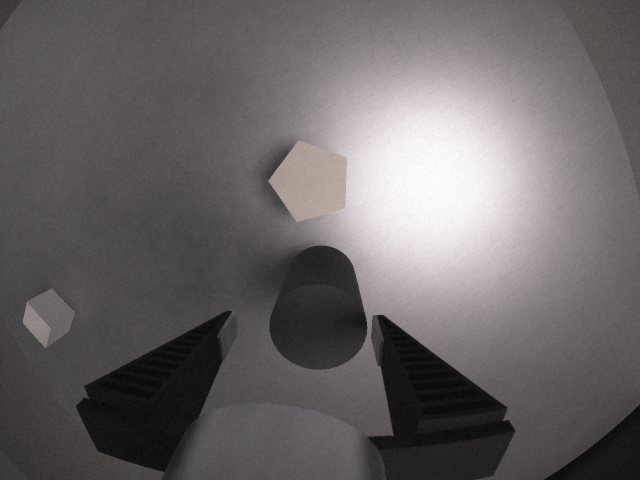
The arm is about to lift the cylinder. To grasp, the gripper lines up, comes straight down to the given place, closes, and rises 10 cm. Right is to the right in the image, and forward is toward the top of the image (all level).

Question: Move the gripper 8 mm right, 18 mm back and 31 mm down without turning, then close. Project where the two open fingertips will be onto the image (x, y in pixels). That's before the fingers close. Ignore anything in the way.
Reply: [265, 326] and [377, 328]

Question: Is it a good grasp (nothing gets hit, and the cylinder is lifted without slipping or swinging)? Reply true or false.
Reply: true
